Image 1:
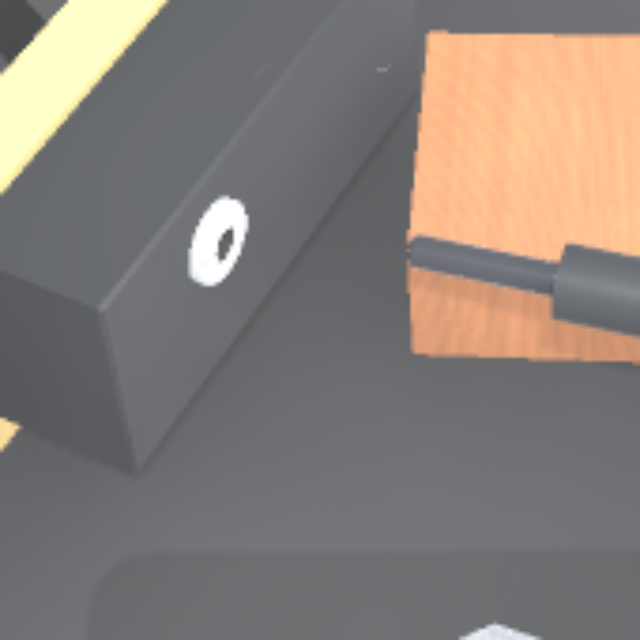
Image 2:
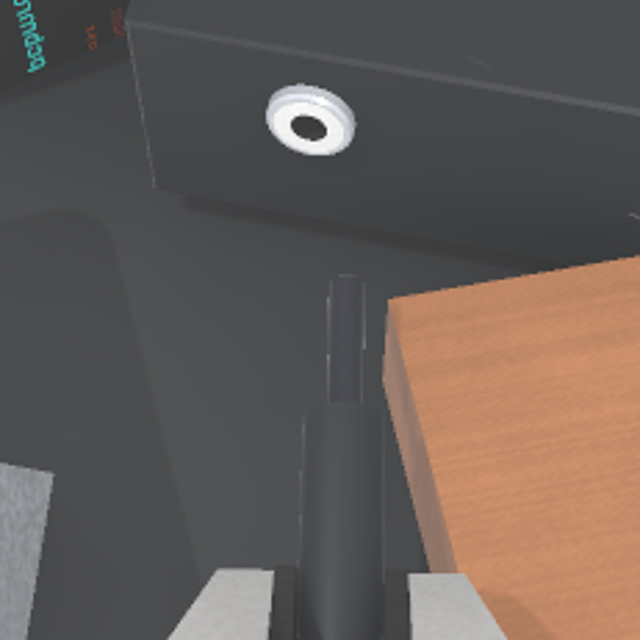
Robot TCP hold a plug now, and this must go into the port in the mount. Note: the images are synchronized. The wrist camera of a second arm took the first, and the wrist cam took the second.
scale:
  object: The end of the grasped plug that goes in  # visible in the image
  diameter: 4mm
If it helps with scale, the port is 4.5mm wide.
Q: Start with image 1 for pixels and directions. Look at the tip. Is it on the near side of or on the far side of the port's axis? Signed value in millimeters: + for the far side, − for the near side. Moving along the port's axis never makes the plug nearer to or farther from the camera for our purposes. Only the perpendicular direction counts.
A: 5.2
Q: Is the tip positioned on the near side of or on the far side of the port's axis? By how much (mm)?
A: 5.2 mm to the far side
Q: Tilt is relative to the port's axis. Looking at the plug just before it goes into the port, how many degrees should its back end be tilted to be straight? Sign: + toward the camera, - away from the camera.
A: +7°
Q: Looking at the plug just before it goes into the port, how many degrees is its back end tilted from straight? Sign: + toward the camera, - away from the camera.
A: -7°
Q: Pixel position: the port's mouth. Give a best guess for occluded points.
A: [225, 244]
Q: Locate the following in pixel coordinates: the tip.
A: [410, 249]
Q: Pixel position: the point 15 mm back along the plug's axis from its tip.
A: [535, 275]
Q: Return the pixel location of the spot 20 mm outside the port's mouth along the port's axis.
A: [374, 301]
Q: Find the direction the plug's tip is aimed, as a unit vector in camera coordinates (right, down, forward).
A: [-0.94, -0.18, 0.28]
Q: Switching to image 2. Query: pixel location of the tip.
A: [347, 281]
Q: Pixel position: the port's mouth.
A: [308, 127]
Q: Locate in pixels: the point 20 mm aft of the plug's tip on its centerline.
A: [343, 437]
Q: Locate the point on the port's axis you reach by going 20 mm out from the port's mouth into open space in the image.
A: [271, 266]
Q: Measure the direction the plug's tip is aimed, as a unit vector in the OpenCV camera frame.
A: [0.01, -0.93, 0.37]
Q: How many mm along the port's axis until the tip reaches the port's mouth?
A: 20.1 mm
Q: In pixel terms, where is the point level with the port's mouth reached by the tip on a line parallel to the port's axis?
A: [381, 140]
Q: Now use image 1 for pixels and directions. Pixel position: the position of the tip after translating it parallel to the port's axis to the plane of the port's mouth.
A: [262, 194]
